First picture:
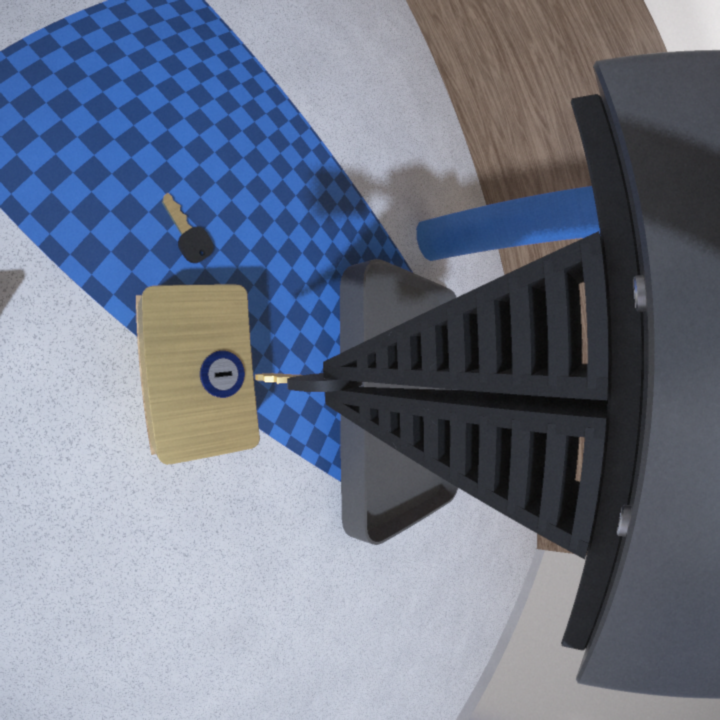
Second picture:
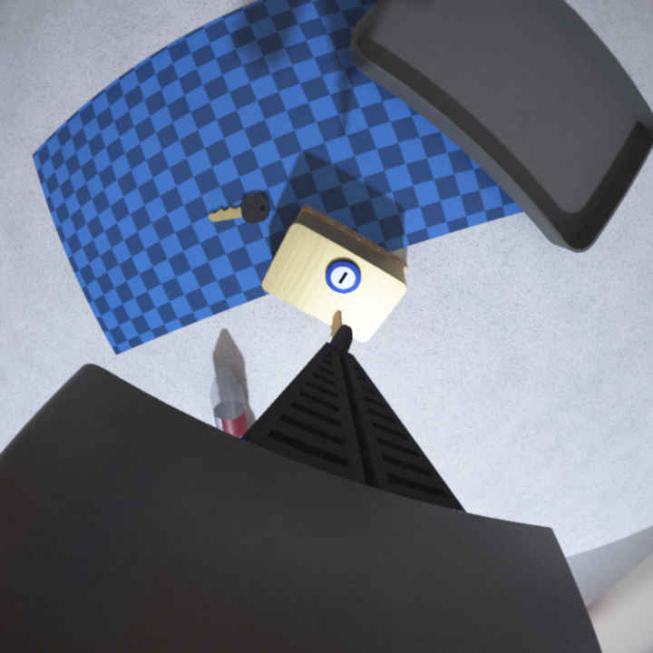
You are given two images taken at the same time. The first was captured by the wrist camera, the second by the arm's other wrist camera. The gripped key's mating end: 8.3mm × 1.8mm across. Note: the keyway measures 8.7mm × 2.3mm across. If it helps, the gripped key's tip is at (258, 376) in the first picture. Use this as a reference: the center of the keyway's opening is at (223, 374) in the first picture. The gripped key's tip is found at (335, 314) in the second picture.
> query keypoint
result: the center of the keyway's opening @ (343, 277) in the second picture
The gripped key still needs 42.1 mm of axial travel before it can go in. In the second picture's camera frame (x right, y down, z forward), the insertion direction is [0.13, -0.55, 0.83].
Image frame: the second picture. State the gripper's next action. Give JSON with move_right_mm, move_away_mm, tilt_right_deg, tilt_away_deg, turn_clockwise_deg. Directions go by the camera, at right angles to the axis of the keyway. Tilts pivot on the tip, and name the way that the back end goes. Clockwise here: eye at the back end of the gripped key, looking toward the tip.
{"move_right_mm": -0.1, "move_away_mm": 0.0, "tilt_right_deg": -5, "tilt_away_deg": 9, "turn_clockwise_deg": 0}
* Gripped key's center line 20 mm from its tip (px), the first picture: (293, 379)
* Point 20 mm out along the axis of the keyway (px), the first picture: (237, 375)
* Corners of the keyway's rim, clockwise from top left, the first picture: (214, 372), (232, 370), (232, 375), (214, 377)
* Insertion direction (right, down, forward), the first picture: [-0.62, 0.02, 0.78]
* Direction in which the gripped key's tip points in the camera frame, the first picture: [-0.76, 0.00, 0.65]
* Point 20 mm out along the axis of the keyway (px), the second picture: (339, 293)
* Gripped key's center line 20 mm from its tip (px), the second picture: (336, 333)
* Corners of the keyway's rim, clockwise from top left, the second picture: (345, 271), (348, 273), (341, 284), (337, 282)
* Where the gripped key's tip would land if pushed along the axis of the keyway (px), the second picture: (343, 277)
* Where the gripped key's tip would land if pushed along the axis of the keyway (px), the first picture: (223, 374)
